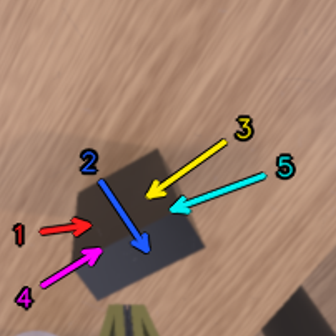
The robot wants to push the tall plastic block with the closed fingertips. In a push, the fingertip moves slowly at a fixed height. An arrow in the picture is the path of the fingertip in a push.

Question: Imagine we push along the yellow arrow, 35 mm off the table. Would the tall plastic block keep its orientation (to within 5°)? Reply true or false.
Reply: true

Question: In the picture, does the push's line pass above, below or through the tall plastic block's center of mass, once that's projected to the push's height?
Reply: Through it

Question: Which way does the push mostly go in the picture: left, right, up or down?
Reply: left

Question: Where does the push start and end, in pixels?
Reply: From [224, 142] to [149, 195]
